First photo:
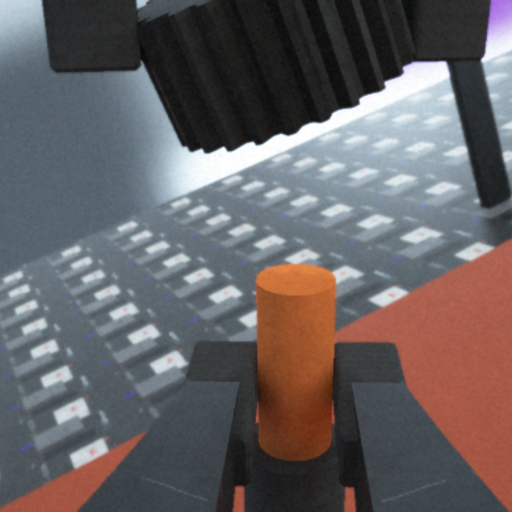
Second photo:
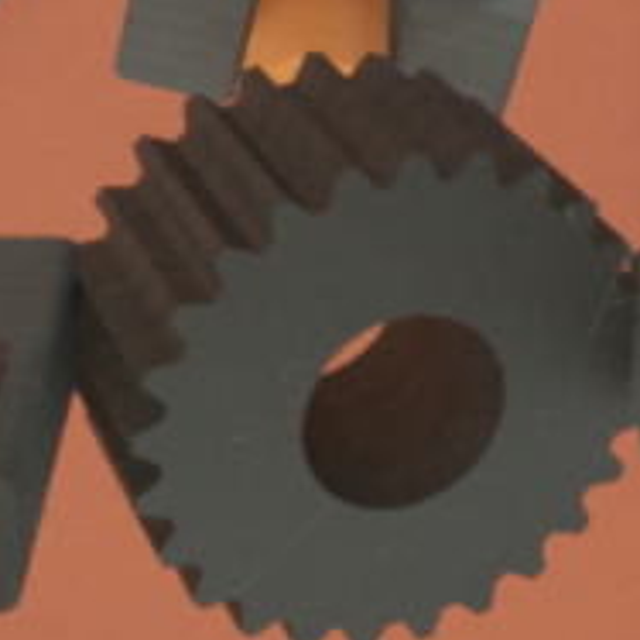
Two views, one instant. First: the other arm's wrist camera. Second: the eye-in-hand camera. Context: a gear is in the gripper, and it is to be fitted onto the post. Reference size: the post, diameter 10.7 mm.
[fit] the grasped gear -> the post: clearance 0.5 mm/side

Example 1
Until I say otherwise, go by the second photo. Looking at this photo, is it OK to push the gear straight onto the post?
No. Tilt the gear's rear end 22 degrees left, pivoting on its leading end. Then guide it straight on.
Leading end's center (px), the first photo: (294, 93)
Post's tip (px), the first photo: (296, 279)
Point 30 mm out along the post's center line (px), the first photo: (297, 41)
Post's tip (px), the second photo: (313, 129)
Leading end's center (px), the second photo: (308, 290)
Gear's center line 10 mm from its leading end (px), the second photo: (371, 370)
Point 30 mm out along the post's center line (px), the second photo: (298, 343)
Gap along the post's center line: 24 mm
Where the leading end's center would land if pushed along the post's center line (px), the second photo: (318, 126)
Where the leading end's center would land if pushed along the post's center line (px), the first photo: (293, 279)
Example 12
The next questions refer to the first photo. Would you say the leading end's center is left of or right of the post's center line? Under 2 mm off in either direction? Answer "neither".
neither
